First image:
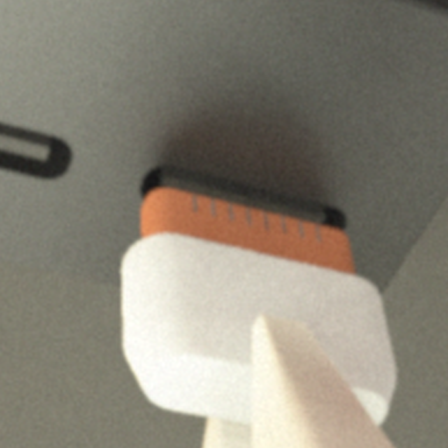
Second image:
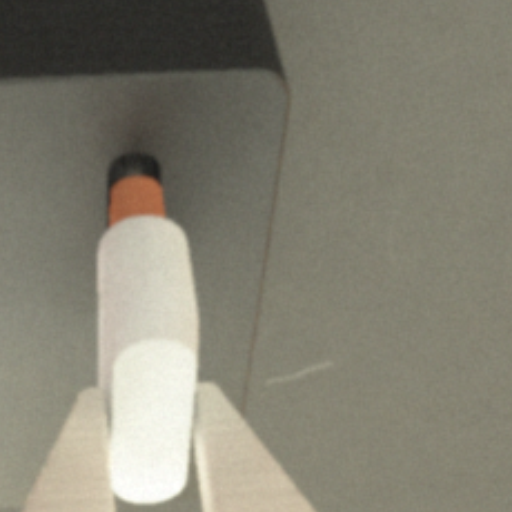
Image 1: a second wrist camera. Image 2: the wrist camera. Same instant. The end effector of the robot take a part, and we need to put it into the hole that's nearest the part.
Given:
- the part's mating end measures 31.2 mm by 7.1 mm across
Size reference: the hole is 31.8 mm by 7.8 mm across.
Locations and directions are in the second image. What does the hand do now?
It's lined up and straight, so slide it straight in.
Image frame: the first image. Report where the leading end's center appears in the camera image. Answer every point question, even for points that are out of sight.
(246, 227)
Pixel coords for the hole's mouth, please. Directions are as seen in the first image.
(245, 206)
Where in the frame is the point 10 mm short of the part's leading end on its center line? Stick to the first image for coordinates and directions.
(252, 275)
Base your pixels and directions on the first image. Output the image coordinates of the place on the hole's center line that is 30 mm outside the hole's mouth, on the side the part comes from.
(263, 359)
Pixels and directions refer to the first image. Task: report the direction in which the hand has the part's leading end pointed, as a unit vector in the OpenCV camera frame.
[-0.06, -0.79, 0.61]
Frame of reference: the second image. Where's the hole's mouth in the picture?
(132, 241)
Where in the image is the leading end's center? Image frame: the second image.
(134, 263)
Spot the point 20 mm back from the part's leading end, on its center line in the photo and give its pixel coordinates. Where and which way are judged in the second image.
(144, 359)
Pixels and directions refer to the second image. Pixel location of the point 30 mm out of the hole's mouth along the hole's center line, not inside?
(148, 387)
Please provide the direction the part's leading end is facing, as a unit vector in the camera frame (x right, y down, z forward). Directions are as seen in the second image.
[-0.05, -0.79, 0.61]
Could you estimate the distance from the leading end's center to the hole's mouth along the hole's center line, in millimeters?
4.6
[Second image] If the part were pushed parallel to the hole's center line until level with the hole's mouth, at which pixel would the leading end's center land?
(131, 242)
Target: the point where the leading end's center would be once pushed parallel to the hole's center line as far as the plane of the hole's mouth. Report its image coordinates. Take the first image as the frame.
(244, 206)
